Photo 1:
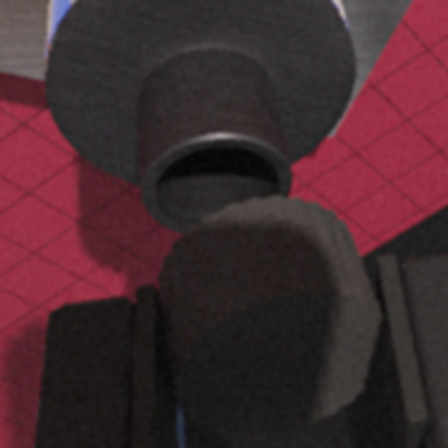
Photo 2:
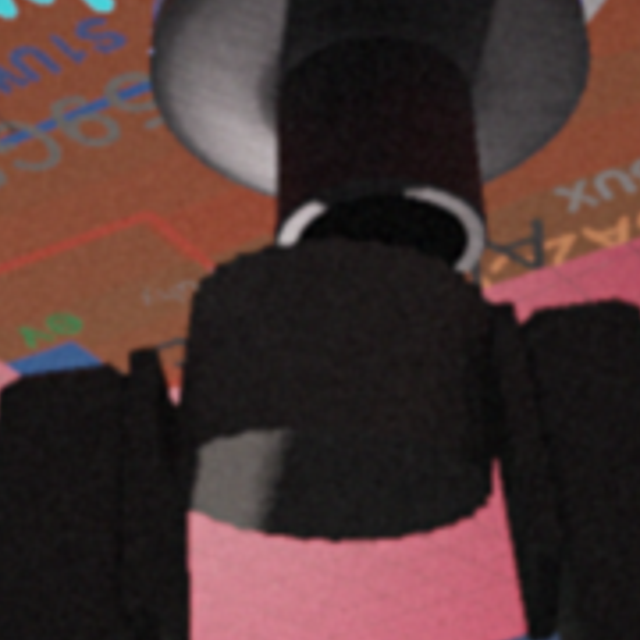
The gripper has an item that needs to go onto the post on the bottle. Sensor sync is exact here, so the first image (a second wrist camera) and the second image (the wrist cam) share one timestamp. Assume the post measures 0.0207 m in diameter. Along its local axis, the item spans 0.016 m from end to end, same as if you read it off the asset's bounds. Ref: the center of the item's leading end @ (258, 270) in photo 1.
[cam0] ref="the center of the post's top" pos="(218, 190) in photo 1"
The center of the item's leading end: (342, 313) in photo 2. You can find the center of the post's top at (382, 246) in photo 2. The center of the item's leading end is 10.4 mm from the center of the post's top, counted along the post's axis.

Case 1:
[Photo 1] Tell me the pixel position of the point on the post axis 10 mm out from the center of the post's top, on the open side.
(225, 247)
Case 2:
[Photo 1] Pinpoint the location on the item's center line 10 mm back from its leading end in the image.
(275, 329)
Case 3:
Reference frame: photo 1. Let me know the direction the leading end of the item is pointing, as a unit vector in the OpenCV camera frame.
[-0.28, -0.59, 0.76]
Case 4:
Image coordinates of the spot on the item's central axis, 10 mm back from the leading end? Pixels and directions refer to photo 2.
(335, 421)
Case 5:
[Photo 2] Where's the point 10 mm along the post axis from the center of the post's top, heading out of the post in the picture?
(387, 337)
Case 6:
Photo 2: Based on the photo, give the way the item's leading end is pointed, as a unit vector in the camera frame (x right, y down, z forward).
[0.01, -0.79, 0.61]
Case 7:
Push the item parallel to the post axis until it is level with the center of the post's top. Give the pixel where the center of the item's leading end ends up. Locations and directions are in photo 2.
(339, 216)
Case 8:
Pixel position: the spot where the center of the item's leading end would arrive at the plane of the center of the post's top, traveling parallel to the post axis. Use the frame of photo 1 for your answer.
(249, 211)
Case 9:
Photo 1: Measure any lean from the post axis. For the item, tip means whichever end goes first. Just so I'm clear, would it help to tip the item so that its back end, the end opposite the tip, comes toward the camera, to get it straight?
No
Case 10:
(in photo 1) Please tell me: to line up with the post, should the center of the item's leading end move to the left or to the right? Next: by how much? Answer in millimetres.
4 mm left
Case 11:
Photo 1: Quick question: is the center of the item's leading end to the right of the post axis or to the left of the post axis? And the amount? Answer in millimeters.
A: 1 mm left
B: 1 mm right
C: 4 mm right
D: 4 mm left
C
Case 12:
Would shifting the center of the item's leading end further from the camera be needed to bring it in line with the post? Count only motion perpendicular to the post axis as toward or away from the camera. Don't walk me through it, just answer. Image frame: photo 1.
No
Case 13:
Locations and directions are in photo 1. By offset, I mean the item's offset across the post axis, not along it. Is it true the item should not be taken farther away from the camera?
Yes
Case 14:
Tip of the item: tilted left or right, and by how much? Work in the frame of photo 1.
Left by 5°
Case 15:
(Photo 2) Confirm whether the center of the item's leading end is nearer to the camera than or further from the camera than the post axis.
Nearer
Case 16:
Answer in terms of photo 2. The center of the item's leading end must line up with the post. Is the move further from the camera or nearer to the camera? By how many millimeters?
5 mm further
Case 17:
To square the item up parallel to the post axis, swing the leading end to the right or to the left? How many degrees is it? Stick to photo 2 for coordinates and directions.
5° left
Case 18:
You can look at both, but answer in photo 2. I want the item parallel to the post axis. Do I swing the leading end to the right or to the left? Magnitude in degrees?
5° left
